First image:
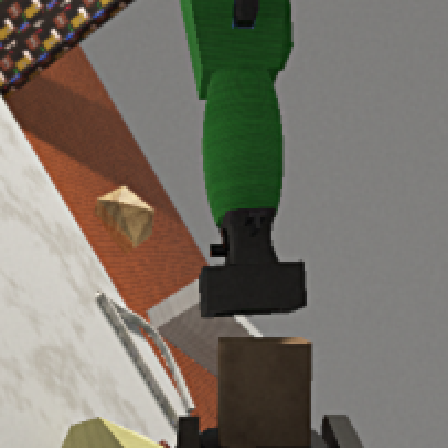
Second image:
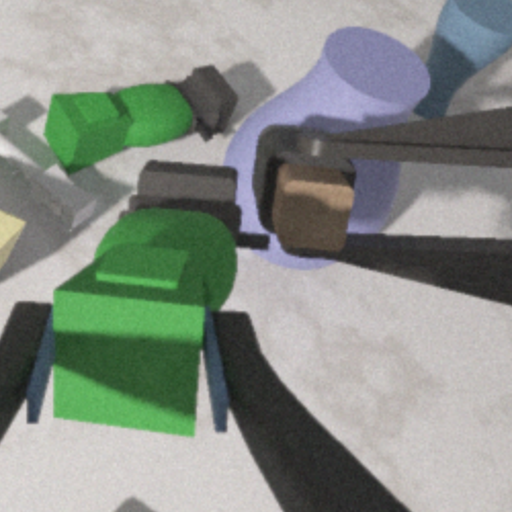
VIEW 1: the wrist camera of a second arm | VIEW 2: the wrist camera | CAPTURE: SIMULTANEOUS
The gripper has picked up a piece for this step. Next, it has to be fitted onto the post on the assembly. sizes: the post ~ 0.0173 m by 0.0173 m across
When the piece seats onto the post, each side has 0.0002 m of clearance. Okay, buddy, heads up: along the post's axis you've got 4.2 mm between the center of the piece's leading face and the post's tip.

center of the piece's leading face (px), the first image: (251, 312)
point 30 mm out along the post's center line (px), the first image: (264, 181)
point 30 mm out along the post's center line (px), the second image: (330, 255)
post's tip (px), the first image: (263, 340)
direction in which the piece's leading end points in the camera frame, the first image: [0.06, 1.00, 0.03]
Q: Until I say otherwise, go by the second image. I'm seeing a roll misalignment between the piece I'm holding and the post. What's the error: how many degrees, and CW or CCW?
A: 3° CCW
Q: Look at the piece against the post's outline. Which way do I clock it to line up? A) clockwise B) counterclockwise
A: A
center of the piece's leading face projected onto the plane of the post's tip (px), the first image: (250, 330)
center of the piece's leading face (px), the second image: (189, 207)
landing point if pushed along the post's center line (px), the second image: (189, 202)
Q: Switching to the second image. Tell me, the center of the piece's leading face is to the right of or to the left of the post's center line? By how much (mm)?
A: left, 30.7 mm
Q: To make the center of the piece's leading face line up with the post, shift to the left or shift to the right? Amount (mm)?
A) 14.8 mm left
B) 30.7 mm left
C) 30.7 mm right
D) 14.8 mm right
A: C
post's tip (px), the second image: (314, 216)
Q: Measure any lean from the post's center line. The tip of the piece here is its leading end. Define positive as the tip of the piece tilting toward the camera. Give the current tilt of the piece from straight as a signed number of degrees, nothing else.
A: 2
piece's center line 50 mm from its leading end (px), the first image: (238, 100)
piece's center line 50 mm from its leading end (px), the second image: (156, 288)
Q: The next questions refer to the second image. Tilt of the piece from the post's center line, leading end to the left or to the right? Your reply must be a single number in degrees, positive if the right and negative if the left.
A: +6
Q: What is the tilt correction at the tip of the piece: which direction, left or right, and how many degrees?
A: Left, 6°
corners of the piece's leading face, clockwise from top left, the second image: (145, 158), (239, 166), (231, 254), (142, 245)
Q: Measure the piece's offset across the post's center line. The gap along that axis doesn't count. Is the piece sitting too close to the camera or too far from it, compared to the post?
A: Too close
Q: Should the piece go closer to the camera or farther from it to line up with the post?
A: Farther
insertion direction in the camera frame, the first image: [0.00, 0.99, 0.13]
